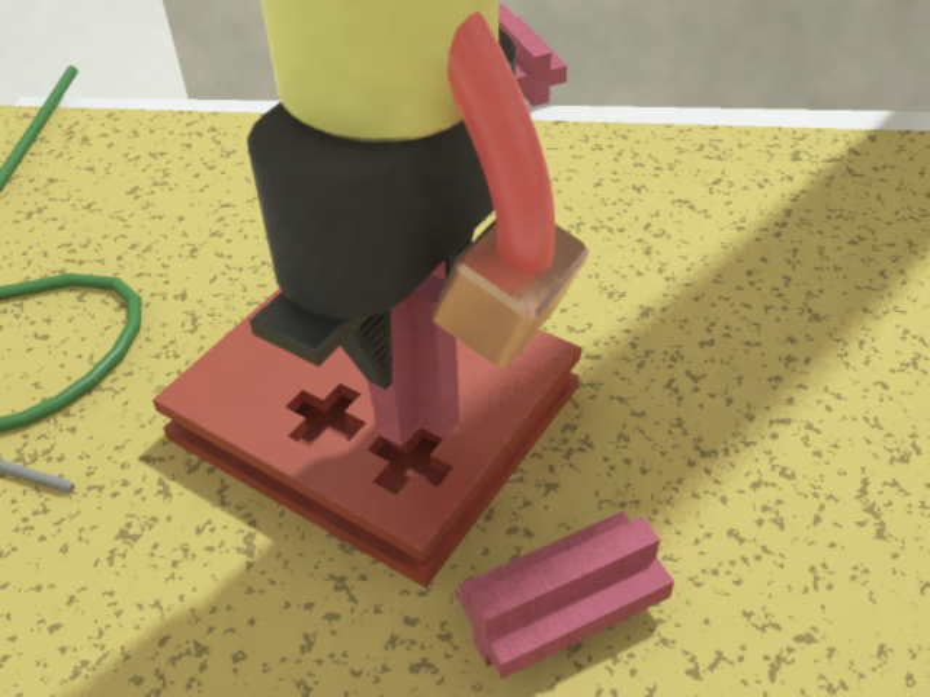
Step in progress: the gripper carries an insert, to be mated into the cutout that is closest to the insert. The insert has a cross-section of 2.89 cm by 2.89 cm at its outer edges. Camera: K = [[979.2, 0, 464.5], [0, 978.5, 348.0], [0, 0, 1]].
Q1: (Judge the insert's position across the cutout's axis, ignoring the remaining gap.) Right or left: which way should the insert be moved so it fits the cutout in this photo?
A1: left

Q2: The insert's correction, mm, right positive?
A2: -3.3 mm

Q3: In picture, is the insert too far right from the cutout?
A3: Yes

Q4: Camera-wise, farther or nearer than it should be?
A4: Farther
